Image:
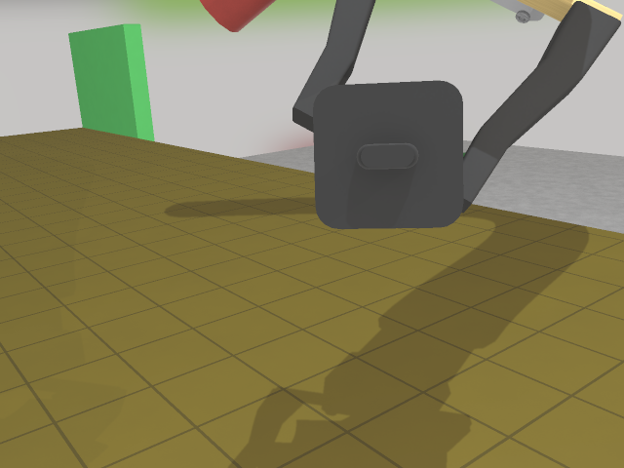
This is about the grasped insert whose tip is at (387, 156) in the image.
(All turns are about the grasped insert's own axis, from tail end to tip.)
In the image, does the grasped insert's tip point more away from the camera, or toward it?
Toward

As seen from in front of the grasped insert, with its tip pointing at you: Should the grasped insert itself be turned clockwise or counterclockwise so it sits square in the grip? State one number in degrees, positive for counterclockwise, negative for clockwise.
-30
